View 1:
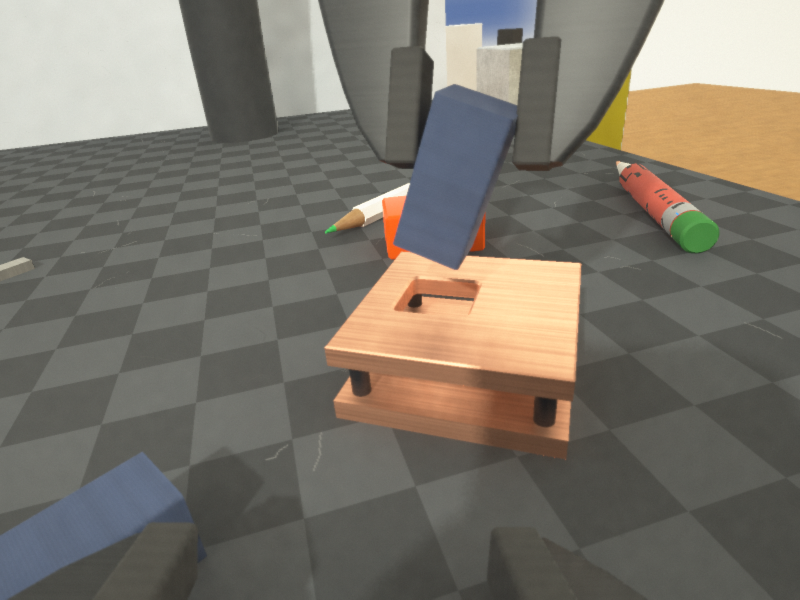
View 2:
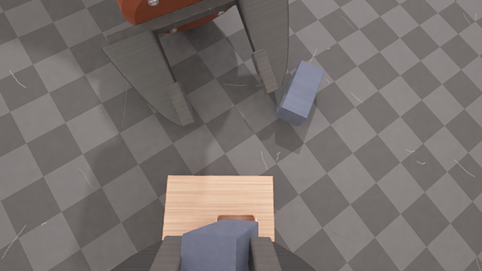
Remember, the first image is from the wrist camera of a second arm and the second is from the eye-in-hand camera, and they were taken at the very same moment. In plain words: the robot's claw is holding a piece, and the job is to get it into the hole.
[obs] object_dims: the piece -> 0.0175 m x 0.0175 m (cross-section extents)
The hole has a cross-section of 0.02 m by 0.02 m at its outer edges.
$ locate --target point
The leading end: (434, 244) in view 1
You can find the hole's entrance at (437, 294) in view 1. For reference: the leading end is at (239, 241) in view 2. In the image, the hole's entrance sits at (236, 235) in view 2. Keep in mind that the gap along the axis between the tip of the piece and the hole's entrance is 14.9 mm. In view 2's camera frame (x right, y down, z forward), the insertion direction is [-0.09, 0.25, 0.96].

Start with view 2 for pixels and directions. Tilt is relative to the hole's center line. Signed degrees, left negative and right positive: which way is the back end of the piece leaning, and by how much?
-19°
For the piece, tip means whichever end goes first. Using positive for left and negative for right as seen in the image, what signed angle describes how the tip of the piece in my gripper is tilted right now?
-19°
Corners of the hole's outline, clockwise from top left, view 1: (413, 276), (480, 281), (466, 316), (391, 309)
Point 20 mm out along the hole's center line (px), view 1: (434, 225)
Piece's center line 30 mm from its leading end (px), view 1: (471, 130)
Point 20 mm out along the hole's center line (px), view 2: (239, 244)
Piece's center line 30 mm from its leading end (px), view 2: (214, 260)
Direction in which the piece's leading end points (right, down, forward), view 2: [0.24, 0.23, 0.94]
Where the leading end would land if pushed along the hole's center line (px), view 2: (236, 235)
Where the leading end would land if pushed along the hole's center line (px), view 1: (436, 295)
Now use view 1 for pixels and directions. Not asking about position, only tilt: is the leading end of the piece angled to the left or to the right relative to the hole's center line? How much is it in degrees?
Left, 19 deg
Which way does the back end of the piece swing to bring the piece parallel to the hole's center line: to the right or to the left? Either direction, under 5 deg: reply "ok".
Left
